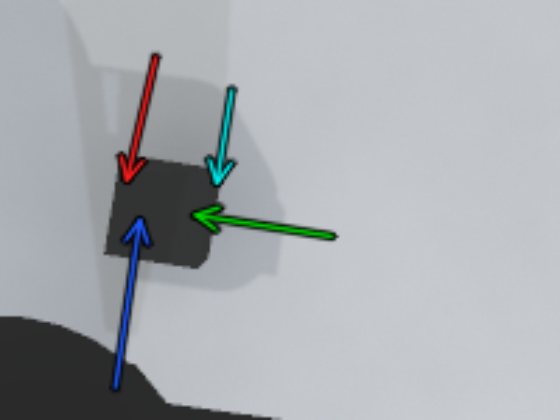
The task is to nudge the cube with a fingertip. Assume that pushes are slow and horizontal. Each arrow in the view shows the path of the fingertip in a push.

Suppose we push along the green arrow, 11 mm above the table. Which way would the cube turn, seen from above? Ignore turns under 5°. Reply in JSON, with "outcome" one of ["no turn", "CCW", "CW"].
{"outcome": "no turn"}

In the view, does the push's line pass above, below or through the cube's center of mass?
Through it

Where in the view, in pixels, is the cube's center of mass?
[165, 210]

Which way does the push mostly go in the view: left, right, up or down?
left

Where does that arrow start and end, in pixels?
From [332, 236] to [195, 215]
